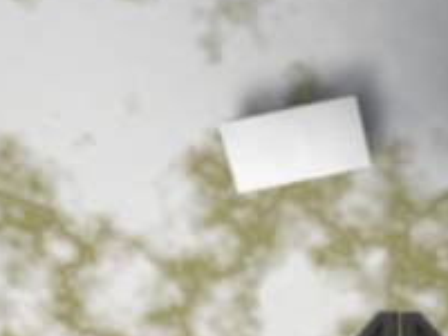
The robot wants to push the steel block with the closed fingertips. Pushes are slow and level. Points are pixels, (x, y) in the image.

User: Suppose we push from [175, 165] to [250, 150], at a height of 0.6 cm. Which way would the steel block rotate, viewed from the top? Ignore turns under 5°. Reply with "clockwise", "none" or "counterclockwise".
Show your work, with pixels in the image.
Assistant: In the image, it goes mostly right.
The center of mass is at [300, 141].
The push's line passes through the center of mass.
Pushing right, through the center of mass, slides it with almost no turn.
Answer: none
